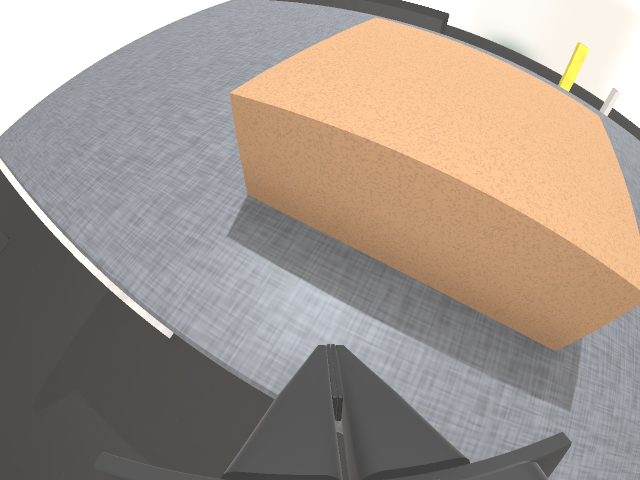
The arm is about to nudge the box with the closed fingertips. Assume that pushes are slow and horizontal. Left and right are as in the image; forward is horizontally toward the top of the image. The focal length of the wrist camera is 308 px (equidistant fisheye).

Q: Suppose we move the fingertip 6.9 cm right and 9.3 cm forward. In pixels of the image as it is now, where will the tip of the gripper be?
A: [440, 193]

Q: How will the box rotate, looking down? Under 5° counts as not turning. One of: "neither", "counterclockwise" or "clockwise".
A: neither

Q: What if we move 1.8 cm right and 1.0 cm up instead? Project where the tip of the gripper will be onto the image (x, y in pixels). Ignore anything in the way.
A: [377, 349]
